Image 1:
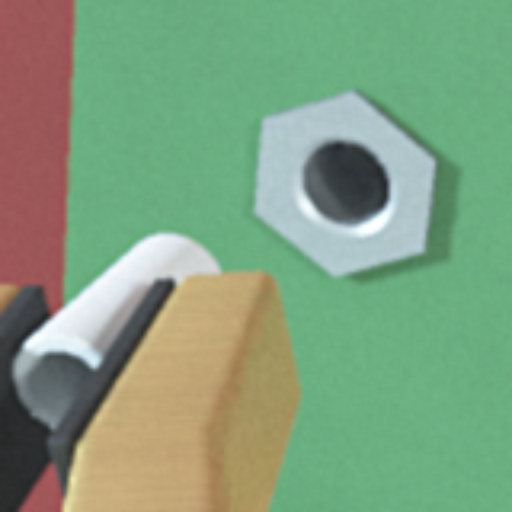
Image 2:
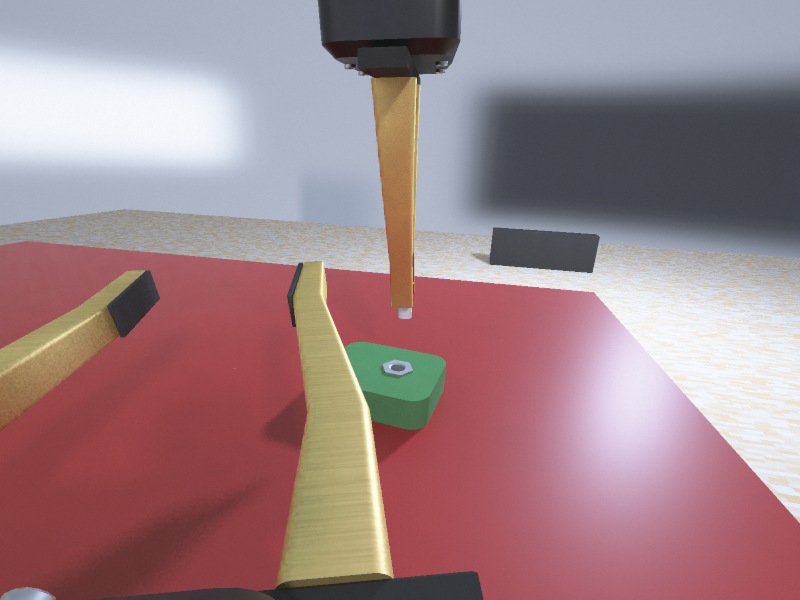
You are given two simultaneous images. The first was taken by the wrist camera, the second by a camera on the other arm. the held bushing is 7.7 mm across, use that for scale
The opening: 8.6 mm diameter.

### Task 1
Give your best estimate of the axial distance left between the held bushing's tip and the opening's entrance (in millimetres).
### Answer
30.4 mm
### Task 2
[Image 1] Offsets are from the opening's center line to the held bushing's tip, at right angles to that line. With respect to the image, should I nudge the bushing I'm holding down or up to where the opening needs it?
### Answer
down
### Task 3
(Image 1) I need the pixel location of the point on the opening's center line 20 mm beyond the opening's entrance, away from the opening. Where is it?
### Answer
[272, 262]
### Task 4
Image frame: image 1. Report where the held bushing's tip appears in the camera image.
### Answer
[175, 279]
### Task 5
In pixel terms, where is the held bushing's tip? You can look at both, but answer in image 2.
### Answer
[404, 316]
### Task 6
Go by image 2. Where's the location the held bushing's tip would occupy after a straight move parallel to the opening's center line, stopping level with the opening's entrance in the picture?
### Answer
[402, 364]
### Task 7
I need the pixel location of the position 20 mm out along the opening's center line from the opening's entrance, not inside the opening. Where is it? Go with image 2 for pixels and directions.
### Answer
[399, 335]
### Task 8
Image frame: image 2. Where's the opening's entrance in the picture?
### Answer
[397, 367]
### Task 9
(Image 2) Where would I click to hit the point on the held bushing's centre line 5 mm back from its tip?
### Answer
[405, 308]
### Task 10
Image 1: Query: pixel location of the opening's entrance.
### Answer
[344, 186]
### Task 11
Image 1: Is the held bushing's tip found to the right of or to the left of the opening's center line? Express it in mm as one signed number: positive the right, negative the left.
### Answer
-3.9
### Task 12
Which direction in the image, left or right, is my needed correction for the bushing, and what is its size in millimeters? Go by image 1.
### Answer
Right, 3.9 mm
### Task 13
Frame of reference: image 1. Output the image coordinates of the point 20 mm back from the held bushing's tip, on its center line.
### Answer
[67, 382]
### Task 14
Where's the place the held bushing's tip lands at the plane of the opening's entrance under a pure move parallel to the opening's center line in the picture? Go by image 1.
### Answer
[299, 161]
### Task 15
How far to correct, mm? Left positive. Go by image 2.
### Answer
2.7 mm
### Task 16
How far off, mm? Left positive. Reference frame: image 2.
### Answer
-2.7 mm
